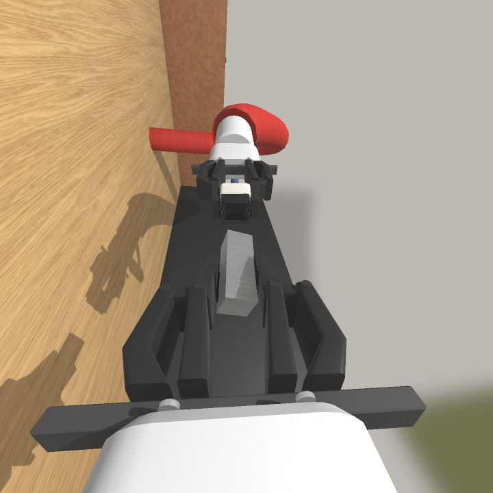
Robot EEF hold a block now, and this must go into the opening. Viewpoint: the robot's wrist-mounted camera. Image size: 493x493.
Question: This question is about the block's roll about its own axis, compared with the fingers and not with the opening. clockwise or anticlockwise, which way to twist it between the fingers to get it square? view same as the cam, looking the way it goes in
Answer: anticlockwise
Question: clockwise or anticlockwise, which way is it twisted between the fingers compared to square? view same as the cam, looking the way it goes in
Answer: clockwise
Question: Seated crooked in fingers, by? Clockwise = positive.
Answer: +18.7°
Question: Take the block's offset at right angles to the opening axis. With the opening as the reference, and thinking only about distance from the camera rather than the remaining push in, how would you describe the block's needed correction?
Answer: Further from the camera
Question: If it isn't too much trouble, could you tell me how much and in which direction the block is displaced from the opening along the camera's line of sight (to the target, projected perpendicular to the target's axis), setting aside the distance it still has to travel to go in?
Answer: 6 mm toward the camera
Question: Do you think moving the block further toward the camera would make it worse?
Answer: Yes
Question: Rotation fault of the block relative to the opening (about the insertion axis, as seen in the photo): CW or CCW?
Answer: CW
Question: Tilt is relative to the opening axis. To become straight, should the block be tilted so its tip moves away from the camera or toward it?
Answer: It should be tilted so its tip moves toward the camera.
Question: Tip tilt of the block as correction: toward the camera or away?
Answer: As correction, the tip should be tilted 2.0° toward the camera.
